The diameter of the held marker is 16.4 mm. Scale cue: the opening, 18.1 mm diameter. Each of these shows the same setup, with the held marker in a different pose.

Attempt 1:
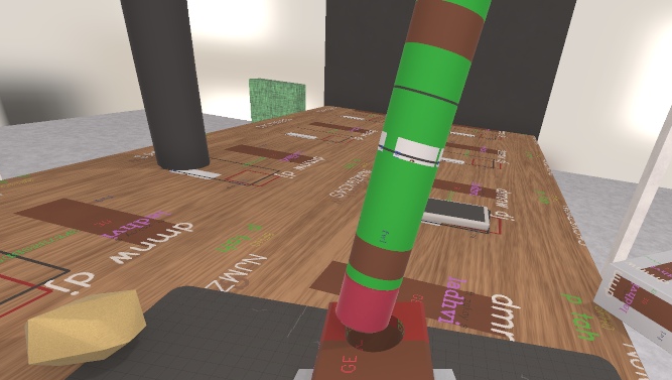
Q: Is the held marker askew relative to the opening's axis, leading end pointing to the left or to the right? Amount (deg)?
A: 16 degrees left

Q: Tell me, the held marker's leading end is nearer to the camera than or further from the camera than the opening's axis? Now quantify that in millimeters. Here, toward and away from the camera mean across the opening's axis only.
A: 2.4 mm further

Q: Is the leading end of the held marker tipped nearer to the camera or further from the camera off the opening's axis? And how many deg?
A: 6 degrees nearer

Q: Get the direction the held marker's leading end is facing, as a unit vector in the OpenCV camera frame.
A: [-0.27, 0.91, 0.32]

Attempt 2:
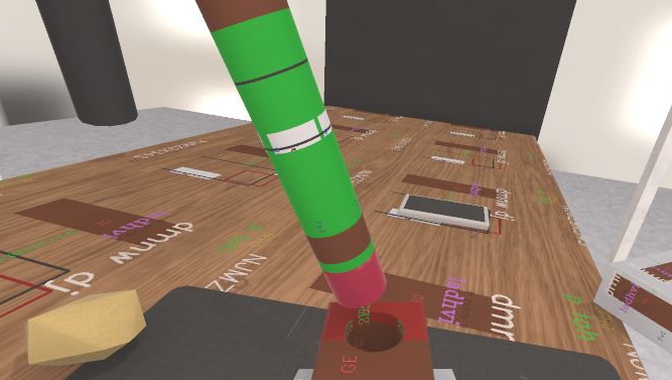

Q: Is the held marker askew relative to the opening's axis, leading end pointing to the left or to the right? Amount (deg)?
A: 16 degrees right

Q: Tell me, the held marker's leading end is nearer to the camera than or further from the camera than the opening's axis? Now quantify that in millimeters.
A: 8.3 mm further

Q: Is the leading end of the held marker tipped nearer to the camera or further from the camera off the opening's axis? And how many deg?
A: 6 degrees further

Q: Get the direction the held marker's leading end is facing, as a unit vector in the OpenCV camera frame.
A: [0.26, 0.80, 0.54]
